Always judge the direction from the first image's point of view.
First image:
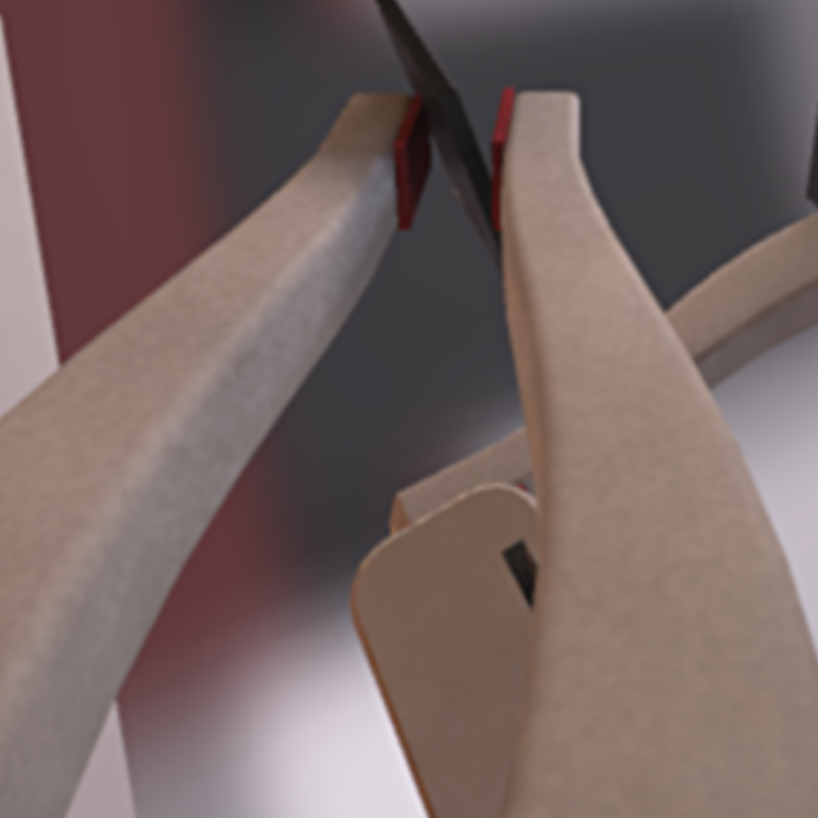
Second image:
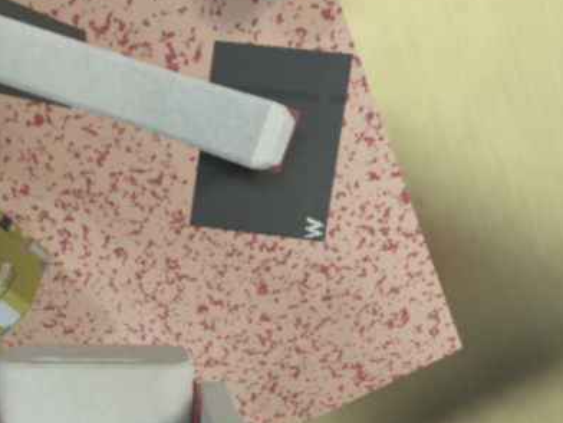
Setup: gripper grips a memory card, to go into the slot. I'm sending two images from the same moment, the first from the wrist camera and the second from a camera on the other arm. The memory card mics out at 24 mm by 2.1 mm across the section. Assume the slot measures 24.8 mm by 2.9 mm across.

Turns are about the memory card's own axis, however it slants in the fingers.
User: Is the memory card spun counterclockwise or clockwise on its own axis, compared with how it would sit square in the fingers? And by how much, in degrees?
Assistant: counterclockwise, 25°
